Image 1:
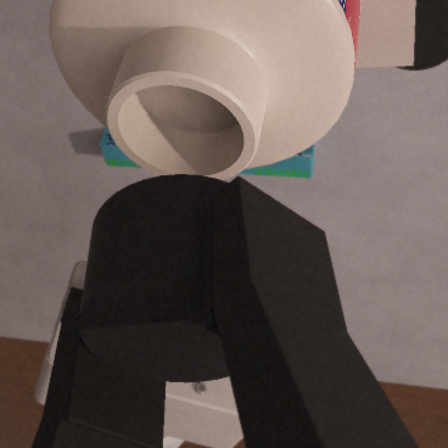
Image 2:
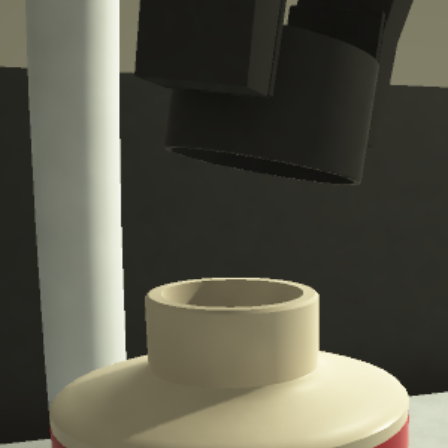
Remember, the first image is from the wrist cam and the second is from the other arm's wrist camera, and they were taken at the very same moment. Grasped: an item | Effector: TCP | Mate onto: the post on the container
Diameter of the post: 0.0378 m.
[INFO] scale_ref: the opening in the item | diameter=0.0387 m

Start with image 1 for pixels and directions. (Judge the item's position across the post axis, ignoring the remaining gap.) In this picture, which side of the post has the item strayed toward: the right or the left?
It has strayed toward the right.

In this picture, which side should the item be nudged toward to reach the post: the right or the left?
It should be nudged toward the left.

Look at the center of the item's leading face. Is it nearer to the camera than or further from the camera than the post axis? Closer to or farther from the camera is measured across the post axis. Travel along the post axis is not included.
Further

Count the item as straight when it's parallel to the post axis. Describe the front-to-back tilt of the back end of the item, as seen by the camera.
Leaning toward the camera

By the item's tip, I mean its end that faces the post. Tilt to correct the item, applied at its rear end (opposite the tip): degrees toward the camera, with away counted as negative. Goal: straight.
-8°

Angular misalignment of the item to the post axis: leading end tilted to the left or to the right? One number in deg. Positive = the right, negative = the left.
-9

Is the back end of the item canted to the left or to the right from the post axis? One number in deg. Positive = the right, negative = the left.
9
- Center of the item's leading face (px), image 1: (185, 239)
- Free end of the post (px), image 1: (180, 134)
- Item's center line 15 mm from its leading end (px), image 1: (183, 293)
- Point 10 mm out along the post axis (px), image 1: (172, 165)
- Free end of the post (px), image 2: (233, 292)
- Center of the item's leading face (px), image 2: (263, 167)
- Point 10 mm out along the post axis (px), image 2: (232, 247)
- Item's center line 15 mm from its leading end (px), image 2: (274, 94)
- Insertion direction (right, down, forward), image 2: [-0.03, 0.96, 0.27]
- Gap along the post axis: 27 mm
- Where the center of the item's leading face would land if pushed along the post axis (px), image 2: (265, 294)
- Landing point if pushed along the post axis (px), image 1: (207, 149)
